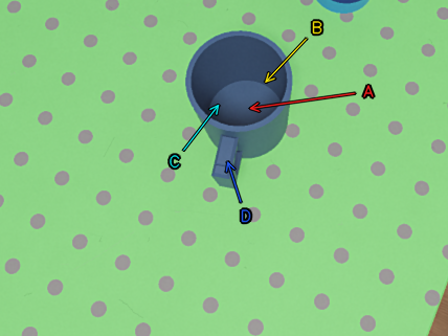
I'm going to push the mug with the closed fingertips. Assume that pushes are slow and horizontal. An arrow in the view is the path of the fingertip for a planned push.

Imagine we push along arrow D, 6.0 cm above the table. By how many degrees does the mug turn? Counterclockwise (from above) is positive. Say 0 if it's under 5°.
-8

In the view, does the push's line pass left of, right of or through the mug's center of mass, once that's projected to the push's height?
Left of it

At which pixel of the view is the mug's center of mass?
(241, 111)

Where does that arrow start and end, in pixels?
From (240, 201) to (227, 162)
